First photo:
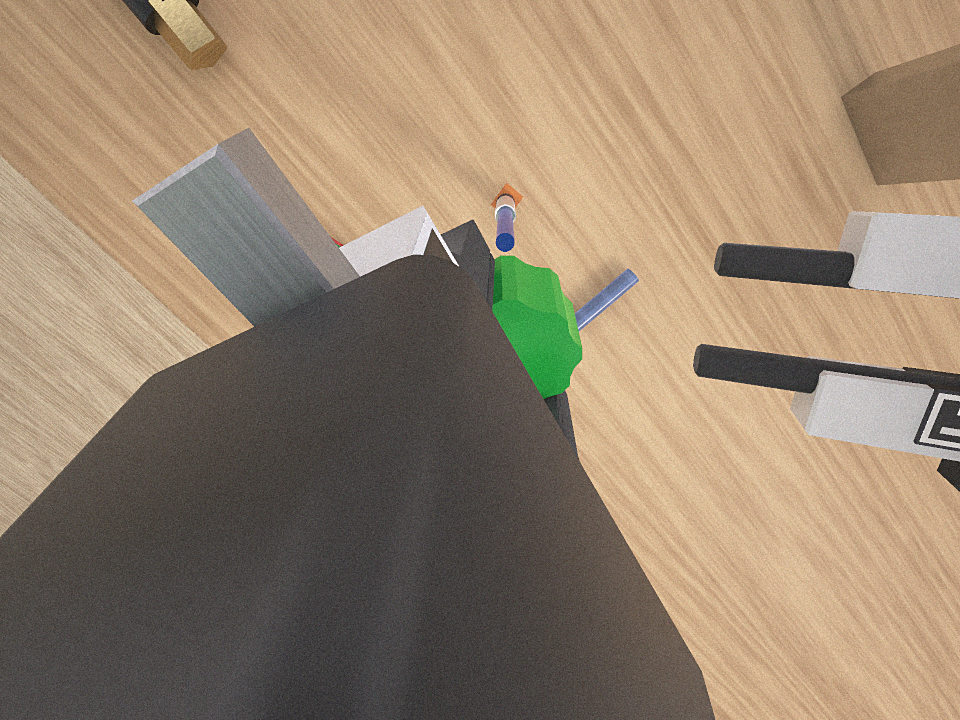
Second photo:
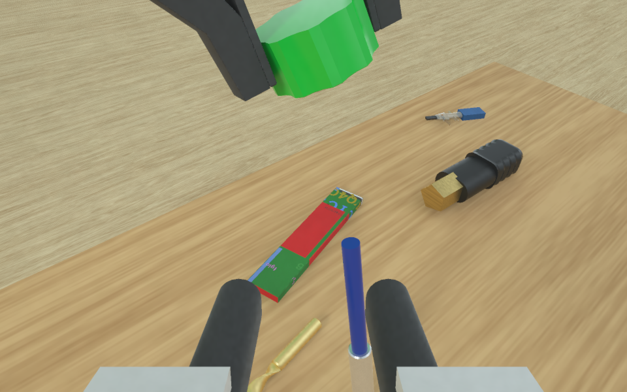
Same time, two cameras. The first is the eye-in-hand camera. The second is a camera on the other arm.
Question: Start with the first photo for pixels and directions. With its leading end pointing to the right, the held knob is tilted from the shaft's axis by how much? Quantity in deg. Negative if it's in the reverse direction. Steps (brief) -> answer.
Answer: Leading end at (503, 314)
10 mm back along its center line: (504, 341)
If it were straight, that would be at (503, 330)
The difference has a component of 1.5 px to the right
At about 4.33 px/mm, that's 1.5 / 4.33 = 0.3 mm
Its back end leans asin(0.3 / 10) = 2° that way, so its leading end points to the left
Answer: -2
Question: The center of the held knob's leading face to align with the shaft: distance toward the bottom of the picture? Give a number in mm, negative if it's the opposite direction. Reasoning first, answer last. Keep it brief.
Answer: Leading end at (503, 314), shaft at (505, 242)
Gap along the axis ≈ 68.6 mm
Pushed straight on, it lands at (504, 250)
Its miss has a component of 8.0 px toward the bottom of the picture
Scale that way ≈ 2.61 px/mm
Offset = 8.0 / 2.61 = 3.1 mm
Answer: -3.1
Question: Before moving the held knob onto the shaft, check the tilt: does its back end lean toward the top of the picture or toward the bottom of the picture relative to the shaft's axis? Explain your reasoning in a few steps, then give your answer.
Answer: Leading end at (503, 314)
10 mm back along its center line: (504, 341)
If it were straight, that would be at (503, 330)
The difference has a component of 11.6 px toward the bottom of the picture
At about 3.96 px/mm, that's 11.6 / 3.96 = 2.9 mm
Its back end leans asin(2.9 / 10) = 17° that way, so its leading end points toward the top of the picture
Answer: Down
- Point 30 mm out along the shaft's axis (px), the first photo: (505, 262)
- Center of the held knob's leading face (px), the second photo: (325, 67)
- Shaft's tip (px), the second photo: (350, 243)
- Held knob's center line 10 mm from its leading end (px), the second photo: (312, 37)
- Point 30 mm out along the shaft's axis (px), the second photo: (344, 176)
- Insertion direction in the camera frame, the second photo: [0.11, 0.83, 0.55]
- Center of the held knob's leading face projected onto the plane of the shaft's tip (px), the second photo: (342, 243)
